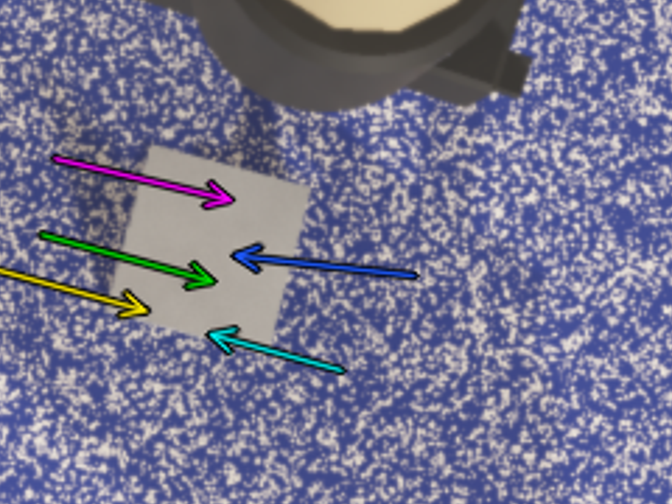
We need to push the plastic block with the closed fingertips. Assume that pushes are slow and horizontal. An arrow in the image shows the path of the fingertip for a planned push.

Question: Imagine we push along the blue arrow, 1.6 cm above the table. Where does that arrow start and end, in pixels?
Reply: From (414, 276) to (236, 255)

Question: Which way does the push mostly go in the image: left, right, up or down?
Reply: left

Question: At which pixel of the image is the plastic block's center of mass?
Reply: (203, 252)

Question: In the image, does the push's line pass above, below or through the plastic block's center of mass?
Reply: Through it

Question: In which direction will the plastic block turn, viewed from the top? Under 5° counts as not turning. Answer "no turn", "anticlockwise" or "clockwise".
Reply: no turn
